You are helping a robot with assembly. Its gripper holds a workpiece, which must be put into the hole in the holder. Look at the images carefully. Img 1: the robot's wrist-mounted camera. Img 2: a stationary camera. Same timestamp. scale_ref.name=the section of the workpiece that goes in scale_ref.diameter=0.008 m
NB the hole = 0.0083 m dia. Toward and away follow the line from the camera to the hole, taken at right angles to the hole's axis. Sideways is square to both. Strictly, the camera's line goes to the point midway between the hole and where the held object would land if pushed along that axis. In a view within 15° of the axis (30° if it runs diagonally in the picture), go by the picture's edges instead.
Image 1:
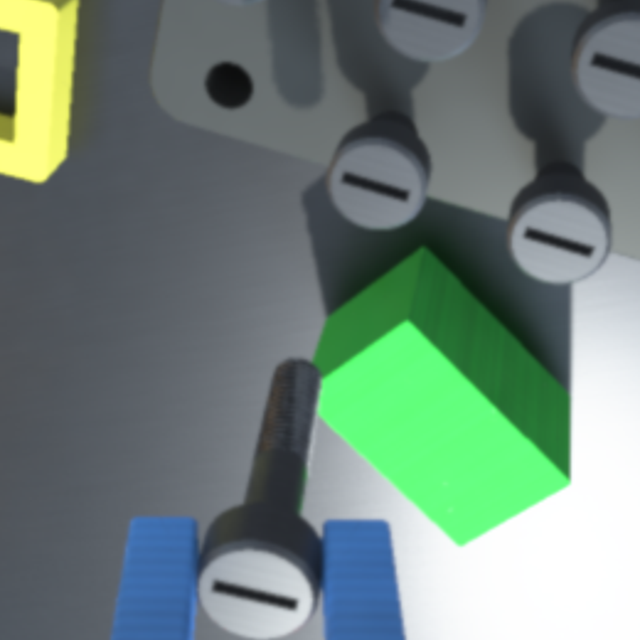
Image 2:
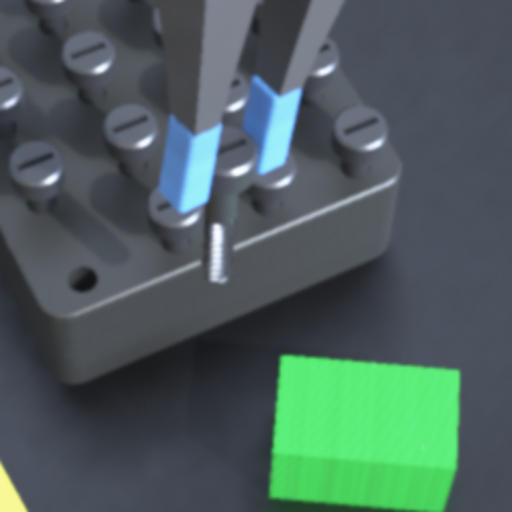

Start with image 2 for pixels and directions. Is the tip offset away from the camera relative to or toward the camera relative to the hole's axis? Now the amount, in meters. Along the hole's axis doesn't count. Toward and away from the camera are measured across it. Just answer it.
toward, 0.018 m
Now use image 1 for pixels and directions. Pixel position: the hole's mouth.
(229, 85)
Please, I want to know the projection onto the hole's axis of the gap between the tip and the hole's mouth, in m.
0.031 m
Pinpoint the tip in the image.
(298, 378)
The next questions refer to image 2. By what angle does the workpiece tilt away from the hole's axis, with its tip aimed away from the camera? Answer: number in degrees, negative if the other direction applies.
-5.4
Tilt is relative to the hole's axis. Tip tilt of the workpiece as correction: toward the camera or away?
As correction, the tip should be tilted 5.4° away from the camera.
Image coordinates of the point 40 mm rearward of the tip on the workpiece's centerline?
(223, 168)
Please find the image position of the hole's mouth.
(82, 279)
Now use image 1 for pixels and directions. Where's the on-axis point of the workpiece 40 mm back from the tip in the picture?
(263, 553)
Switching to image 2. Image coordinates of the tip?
(215, 271)
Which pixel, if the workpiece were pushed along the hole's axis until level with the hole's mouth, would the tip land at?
(214, 330)
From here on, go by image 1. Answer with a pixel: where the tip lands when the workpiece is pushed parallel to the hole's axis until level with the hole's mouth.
(332, 279)
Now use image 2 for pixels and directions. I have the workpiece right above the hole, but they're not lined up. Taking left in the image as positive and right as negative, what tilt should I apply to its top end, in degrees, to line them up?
2.7°
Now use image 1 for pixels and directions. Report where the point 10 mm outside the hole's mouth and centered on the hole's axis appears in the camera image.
(213, 108)
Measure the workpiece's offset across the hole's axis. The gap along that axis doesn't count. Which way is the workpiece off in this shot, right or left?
It's off to the right.
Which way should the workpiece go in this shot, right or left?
It should go left.
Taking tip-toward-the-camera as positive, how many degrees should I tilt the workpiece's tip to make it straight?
4.7 degrees
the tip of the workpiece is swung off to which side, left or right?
left
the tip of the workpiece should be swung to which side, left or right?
right
